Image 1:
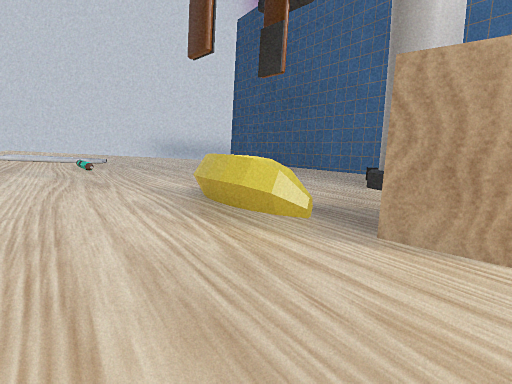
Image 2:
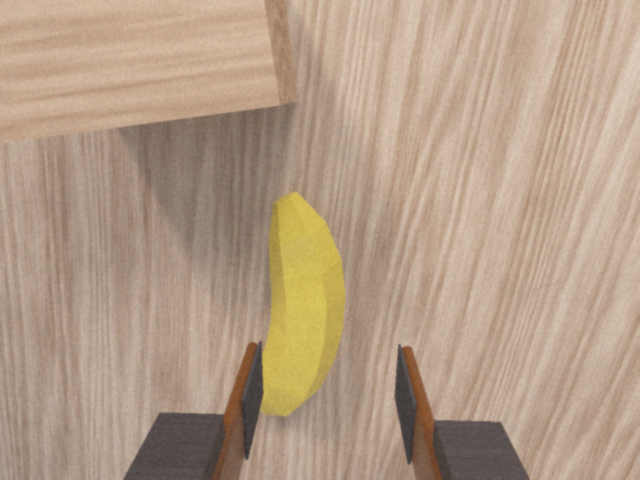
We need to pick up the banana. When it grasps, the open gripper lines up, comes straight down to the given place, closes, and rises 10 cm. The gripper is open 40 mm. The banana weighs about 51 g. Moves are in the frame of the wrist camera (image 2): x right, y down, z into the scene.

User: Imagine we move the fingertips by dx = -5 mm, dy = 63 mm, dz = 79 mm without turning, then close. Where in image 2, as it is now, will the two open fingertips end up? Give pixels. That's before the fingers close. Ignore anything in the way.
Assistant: (273, 450) and (356, 453)

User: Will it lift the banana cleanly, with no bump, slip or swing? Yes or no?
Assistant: No
